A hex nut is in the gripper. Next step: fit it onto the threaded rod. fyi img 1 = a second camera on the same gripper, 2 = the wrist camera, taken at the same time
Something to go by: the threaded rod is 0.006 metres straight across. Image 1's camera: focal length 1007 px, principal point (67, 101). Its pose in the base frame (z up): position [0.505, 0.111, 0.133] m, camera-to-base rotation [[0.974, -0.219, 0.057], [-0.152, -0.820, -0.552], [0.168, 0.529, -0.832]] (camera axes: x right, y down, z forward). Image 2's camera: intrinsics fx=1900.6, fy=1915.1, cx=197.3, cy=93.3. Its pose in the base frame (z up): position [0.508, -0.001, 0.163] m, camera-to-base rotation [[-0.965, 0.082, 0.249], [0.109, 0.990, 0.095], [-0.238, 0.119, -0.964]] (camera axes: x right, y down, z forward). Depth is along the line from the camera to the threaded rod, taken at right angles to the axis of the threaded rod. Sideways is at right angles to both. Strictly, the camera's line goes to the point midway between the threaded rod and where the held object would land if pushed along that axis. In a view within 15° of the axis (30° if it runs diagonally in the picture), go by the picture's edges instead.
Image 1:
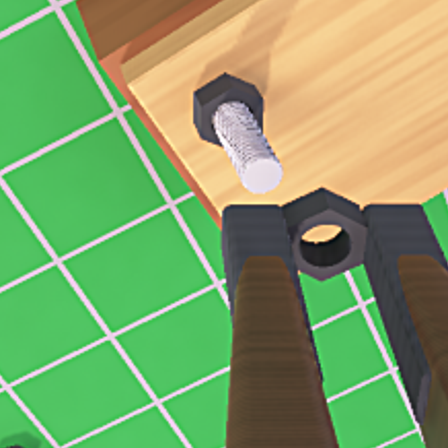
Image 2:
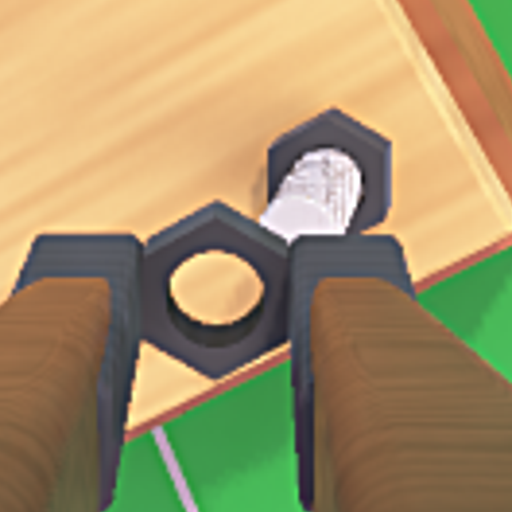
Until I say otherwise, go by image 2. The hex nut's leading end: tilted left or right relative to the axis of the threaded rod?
Left

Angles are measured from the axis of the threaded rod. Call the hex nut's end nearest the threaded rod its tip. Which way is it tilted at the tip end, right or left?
left

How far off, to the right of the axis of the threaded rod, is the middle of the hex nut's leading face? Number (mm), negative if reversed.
-3.7

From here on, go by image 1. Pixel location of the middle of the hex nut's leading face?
(318, 221)

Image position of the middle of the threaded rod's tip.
(262, 176)

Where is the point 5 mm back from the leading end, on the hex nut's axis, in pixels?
(325, 245)

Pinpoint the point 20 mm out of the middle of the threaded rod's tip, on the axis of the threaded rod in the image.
(312, 267)

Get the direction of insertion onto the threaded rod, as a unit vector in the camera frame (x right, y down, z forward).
[-0.13, -0.48, 0.87]

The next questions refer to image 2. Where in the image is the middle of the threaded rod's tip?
(296, 235)

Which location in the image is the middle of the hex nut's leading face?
(216, 278)

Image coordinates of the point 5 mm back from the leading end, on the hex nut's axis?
(215, 299)

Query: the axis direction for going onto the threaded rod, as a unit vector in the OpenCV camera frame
[0.20, -0.19, 0.96]

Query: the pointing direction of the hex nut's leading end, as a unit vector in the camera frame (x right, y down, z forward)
[0.03, -0.19, 0.98]

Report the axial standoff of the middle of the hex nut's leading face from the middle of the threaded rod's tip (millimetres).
11.5

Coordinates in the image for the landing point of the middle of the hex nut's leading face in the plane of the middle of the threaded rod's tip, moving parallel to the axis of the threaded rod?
(246, 234)

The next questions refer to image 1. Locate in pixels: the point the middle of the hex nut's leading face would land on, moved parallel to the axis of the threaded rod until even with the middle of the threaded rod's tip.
(289, 173)
